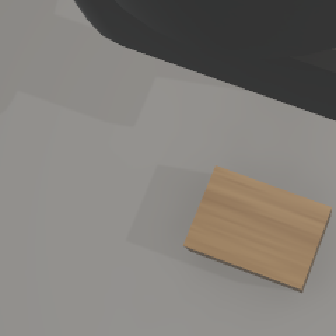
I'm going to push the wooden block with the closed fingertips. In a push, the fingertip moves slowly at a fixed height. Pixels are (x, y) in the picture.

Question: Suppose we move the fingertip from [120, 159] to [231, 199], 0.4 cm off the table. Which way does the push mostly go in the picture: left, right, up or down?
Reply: right

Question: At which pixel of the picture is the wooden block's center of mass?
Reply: [259, 229]

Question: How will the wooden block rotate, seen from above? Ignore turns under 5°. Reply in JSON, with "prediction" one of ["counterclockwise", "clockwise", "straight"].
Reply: {"prediction": "clockwise"}
